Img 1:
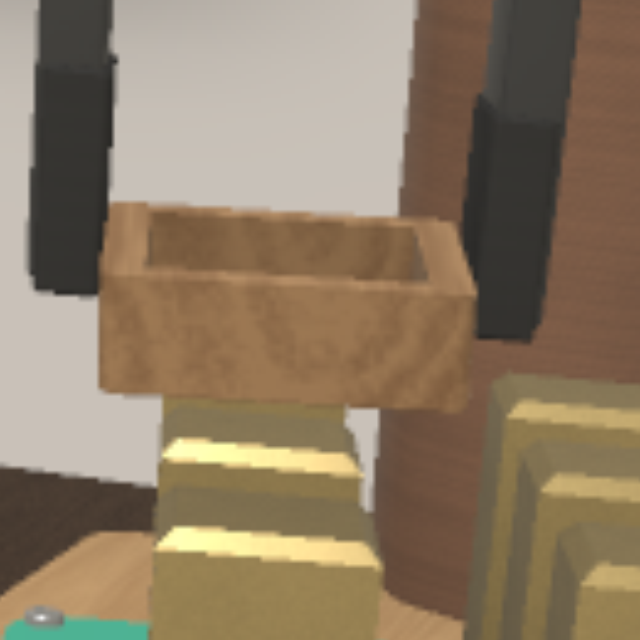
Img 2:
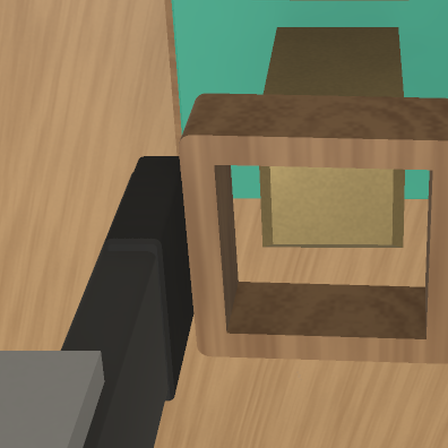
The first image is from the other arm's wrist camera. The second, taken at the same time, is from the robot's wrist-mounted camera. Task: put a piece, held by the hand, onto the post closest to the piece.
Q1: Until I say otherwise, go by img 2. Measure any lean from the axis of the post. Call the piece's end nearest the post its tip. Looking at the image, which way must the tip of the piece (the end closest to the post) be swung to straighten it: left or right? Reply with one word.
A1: left
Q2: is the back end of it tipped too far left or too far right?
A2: left
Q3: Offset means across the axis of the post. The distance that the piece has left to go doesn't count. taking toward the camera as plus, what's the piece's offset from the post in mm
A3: +6.6 mm
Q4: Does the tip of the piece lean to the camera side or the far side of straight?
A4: It leans to the camera side, by 3°.
